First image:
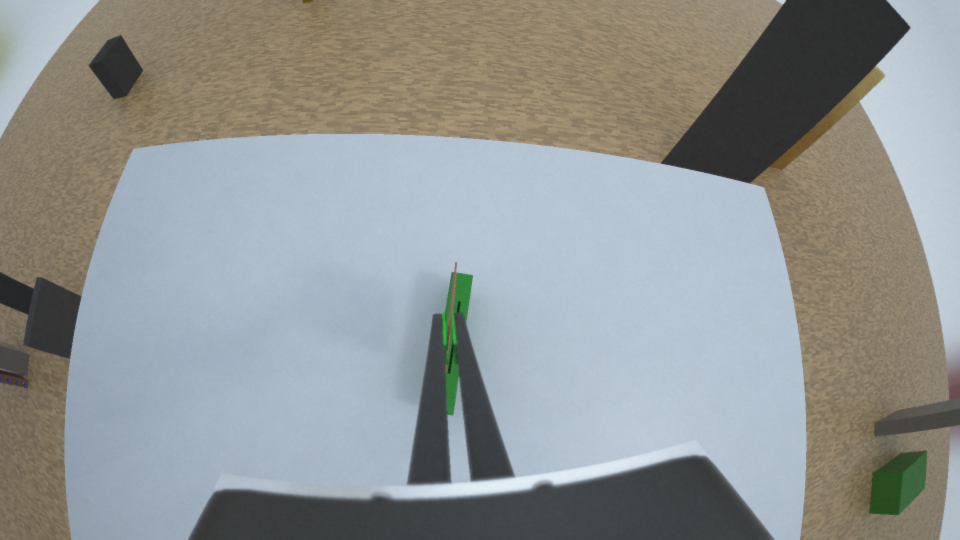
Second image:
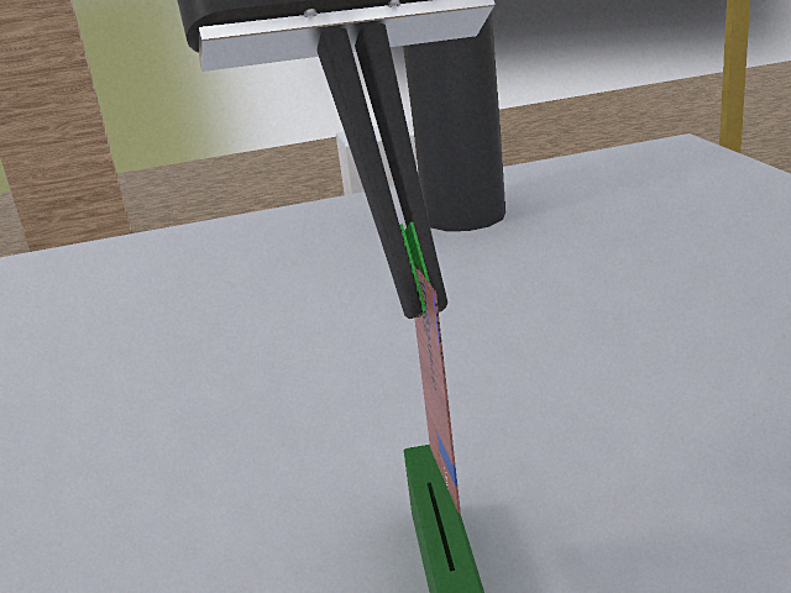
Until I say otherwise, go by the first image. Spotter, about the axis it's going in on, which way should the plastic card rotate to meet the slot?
Clockwise
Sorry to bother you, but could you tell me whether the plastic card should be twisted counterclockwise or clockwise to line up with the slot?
Clockwise
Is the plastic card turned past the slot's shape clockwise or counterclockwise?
counterclockwise
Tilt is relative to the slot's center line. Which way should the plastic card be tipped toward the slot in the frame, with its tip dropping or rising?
dropping
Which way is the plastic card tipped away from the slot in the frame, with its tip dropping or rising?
rising
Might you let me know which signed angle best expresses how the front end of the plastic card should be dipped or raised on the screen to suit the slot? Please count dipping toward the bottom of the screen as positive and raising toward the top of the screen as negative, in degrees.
+7°
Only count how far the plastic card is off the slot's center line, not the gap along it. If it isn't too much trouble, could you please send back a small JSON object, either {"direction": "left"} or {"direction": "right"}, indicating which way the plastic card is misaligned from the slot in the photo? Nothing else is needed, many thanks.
{"direction": "left"}
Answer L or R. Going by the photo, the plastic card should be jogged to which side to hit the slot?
R
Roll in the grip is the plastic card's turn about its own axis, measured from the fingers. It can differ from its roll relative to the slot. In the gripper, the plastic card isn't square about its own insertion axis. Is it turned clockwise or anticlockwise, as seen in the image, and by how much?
clockwise, 10°
